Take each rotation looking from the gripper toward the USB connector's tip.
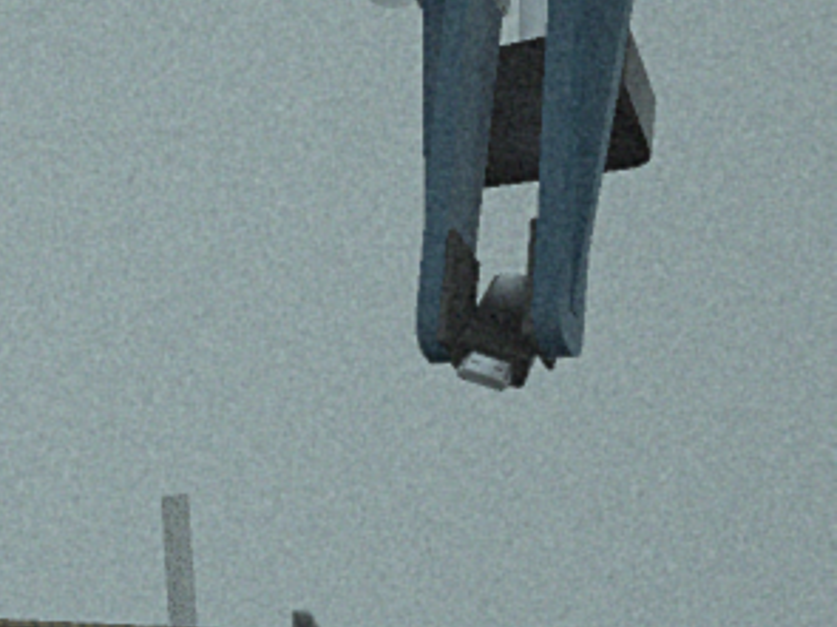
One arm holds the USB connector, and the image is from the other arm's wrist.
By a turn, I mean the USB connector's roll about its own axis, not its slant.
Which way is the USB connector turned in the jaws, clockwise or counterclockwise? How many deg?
Counterclockwise, 26 degrees
